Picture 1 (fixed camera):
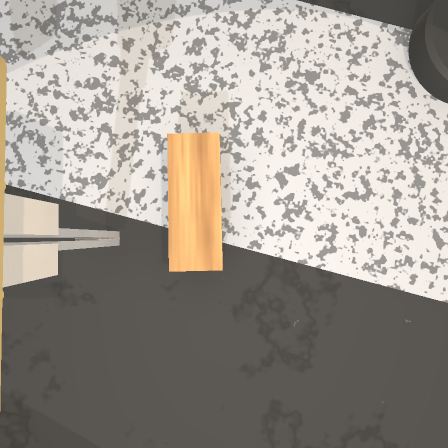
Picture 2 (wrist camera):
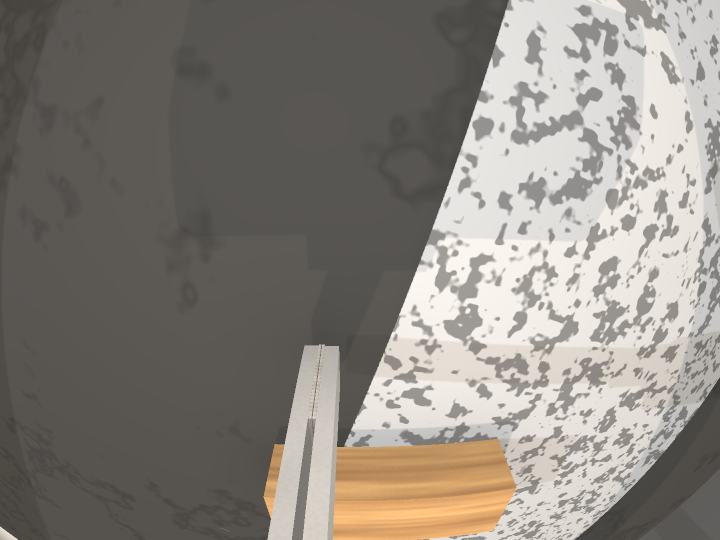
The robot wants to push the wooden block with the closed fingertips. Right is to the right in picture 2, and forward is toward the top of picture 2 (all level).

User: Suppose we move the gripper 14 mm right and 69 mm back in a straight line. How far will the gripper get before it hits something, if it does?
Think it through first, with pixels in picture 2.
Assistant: Path of the gripper's tip: (323, 364) to (366, 488)
Height above the table: 7 mm to 7 mm
After 41 mm, a finger hits the wooden block at (365, 461).
Answer: About 41 mm
